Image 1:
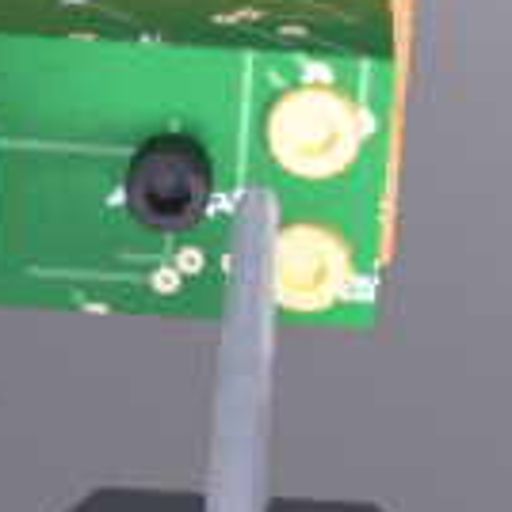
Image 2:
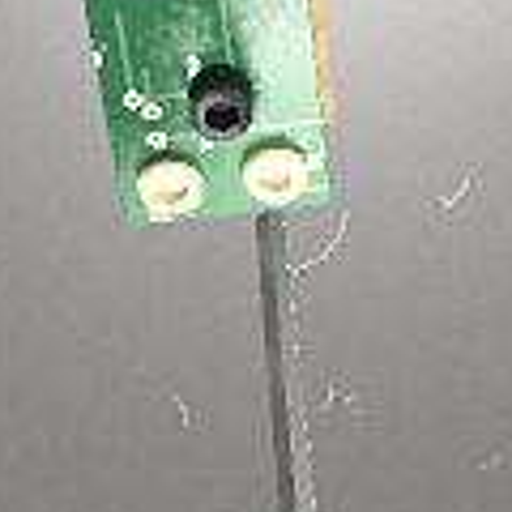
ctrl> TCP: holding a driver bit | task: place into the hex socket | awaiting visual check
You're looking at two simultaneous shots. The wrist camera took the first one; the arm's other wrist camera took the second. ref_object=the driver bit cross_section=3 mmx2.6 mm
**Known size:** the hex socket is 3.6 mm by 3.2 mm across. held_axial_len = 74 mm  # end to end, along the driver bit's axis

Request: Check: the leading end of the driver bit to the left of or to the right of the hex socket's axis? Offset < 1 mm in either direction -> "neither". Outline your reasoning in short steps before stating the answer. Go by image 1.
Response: Tip at [256, 202], hex socket at [167, 195]
Gap along the axis ≈ 8.8 mm
Pushed straight in, it lands at [259, 155]
Its miss has a component of 86.3 px to the right
Scale that way ≈ 14.26 px/mm
Offset = 86.3 / 14.26 = 6.1 mm
=> Right
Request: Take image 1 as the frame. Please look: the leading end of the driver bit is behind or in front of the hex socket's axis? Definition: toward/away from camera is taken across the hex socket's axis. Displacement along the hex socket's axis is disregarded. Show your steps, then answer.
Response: Image 1: tip at [256, 202], hex socket at [167, 195]
Image 2: tip at [270, 220], hex socket at [221, 117]
Let g be the gap along the axis, d the offset away from image 1's camera, and s the offset to the right in image 1
s ≈ 6.0 mm
In image 1 it looks -0.4 mm out along the axis: 0.38 g + 0.92 d - 0.04 s = -0.4
In image 2 it looks 9.9 mm out along the axis: 0.57 g + 0.02 d + 0.82 s = 9.9
Solving: g = 8.9 mm, d = -3.8 mm
=> In front
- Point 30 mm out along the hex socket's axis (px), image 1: [137, 383]
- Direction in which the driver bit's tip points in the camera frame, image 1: [-0.02, -0.34, 0.94]
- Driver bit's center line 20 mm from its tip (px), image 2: [283, 368]
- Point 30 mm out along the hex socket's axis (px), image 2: [233, 327]
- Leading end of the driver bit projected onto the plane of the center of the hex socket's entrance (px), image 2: [265, 165]
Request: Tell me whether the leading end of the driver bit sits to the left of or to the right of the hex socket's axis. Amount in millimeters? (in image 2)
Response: 3.8 mm right
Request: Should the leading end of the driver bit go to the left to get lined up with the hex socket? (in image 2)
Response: Yes
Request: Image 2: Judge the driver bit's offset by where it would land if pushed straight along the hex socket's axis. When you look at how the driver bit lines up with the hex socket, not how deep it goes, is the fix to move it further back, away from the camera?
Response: No
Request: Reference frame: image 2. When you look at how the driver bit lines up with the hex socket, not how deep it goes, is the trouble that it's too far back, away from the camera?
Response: Yes
